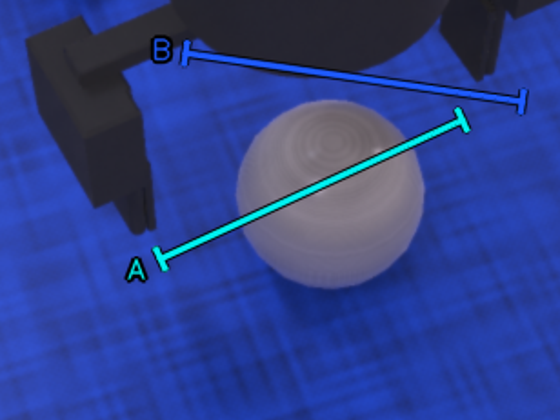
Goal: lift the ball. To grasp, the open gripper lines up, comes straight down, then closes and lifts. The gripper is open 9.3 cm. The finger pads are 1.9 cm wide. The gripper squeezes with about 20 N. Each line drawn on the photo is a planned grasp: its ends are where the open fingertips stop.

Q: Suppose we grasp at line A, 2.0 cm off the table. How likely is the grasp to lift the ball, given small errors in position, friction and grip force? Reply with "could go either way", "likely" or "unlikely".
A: likely
